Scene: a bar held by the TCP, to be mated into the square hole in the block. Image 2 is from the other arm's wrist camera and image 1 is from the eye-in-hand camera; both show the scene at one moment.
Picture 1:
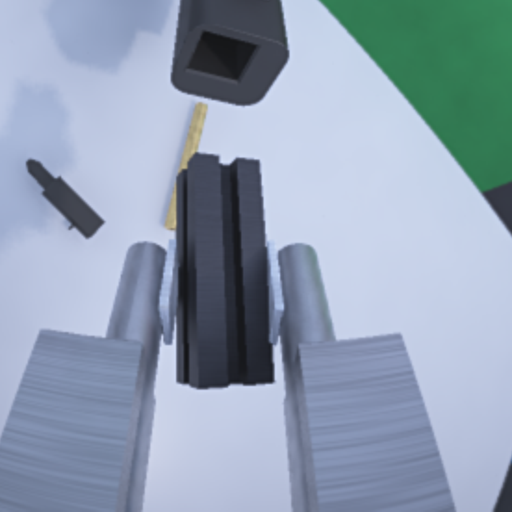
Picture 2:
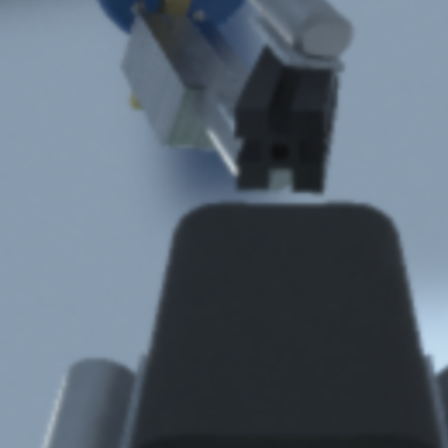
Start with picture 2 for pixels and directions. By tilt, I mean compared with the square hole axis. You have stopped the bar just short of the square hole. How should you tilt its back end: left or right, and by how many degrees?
Left, 7°
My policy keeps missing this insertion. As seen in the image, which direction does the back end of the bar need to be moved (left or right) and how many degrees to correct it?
Left, 7 degrees
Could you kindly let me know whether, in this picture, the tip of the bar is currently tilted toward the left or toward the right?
The tip is tilted toward the left.
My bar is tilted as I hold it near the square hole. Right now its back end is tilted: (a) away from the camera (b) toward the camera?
a
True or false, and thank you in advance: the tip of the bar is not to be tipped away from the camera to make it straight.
False
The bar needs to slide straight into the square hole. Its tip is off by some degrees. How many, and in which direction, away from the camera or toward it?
5 degrees, toward the camera.
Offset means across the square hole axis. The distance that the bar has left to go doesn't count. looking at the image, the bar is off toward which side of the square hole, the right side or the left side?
the right side
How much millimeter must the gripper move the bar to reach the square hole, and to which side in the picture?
3 mm to the left
